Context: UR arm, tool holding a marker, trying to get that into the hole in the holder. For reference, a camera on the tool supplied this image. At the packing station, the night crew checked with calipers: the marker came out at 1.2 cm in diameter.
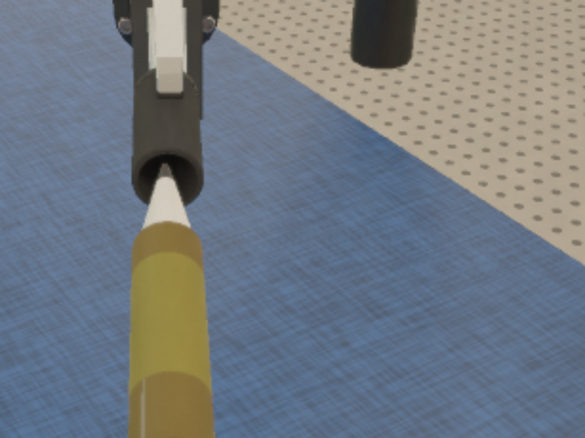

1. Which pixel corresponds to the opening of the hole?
(167, 180)
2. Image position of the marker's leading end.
(165, 166)
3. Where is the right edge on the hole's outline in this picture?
(198, 180)
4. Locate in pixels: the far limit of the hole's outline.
(168, 206)
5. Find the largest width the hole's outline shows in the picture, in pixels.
61
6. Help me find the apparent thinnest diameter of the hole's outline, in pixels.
53
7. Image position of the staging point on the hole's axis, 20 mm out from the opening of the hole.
(169, 235)
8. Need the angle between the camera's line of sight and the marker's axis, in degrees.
30
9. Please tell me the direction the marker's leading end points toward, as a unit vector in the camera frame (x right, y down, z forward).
[-0.03, -0.64, 0.77]
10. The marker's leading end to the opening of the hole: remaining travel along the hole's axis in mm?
11.1 mm
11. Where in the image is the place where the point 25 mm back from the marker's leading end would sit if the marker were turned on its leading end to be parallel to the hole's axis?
(166, 239)
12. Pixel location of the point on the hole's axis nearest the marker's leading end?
(168, 209)
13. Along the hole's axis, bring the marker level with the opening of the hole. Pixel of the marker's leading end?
(164, 137)
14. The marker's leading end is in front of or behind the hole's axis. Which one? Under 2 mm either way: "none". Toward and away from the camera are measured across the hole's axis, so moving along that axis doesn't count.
in front
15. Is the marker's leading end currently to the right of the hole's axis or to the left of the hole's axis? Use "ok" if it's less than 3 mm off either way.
ok
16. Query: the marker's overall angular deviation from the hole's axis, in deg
0
